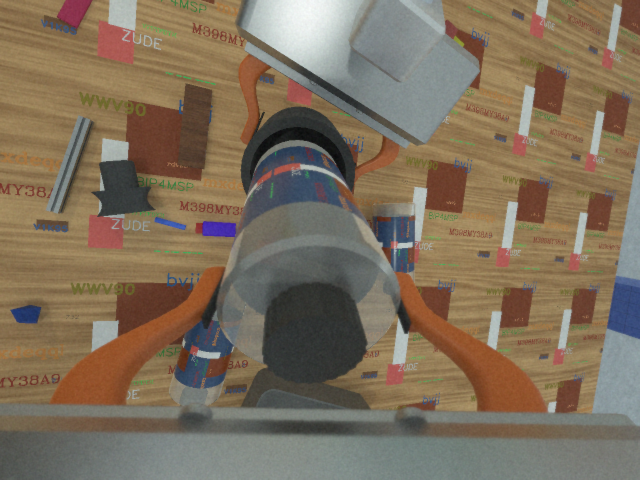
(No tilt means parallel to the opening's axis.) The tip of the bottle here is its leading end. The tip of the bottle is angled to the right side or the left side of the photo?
It is angled to the left side.
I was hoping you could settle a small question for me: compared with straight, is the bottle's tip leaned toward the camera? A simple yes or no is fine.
Yes
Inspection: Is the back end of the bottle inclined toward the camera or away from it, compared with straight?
The back end is inclined 2° away from the camera.
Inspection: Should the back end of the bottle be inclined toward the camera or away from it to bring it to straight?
The back end should be inclined 2° toward the camera.
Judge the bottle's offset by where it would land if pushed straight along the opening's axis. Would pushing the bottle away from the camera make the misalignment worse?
Yes
